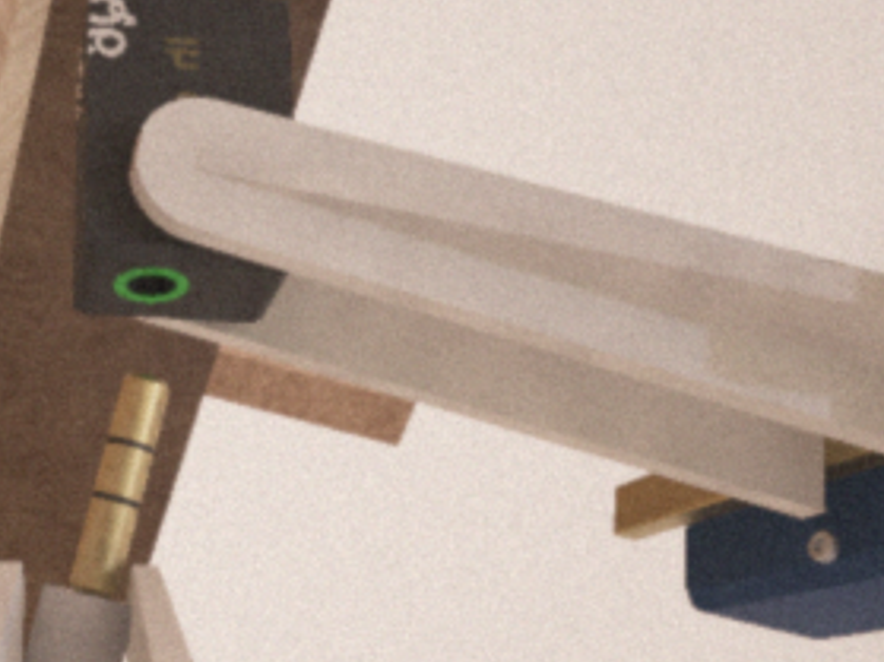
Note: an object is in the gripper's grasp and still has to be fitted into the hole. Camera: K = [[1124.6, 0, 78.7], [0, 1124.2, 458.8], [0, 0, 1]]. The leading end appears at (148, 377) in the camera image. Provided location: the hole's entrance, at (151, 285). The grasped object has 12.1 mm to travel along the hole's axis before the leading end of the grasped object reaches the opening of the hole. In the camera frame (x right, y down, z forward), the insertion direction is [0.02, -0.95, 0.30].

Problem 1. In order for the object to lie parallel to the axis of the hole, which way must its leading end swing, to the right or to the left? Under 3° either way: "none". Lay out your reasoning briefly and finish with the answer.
Leading end at (148, 377)
30 mm back along its center line: (90, 595)
If it were straight, that would be at (147, 599)
The difference has a component of 57.6 px to the left
At about 7.77 px/mm, that's 57.6 / 7.77 = 7.4 mm
Its rear end leans asin(7.4 / 30) = 14° that way, so its leading end points to the right
Answer: Left
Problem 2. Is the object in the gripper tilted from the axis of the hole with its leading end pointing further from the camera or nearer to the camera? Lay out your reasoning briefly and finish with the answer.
If it were straight, the object would be seen about 68° from end-on
It's seen about 79° from end-on
Its rear end leans 79 - 68 = 11° further from the camera, so its leading end points nearer to the camera
Answer: Nearer
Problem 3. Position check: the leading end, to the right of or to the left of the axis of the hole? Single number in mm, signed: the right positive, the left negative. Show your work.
Leading end at (148, 377), hole at (151, 285)
Gap along the axis ≈ 12.1 mm
Pushed straight in, it lands at (148, 295)
Its miss has a component of 2.9 px to the left
Scale that way ≈ 7.37 px/mm
Offset = 2.9 / 7.37 = 0.4 mm
Answer: -0.4
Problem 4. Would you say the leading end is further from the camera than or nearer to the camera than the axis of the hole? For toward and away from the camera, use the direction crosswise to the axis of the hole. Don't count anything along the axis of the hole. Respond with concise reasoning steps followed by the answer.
Leading end at (148, 377), hole at (151, 285)
Gap along the axis ≈ 12.1 mm
Pushed straight in, it lands at (148, 295)
Its miss has a component of 10.3 px further from the camera
Scale that way ≈ 3.27 px/mm
Offset = 10.3 / 3.27 = 3.1 mm
Answer: Further
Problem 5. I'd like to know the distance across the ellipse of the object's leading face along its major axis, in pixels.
33
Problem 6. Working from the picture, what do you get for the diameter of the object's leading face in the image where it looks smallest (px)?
6
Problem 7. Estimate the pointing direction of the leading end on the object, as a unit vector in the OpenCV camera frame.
[0.26, -0.96, 0.10]
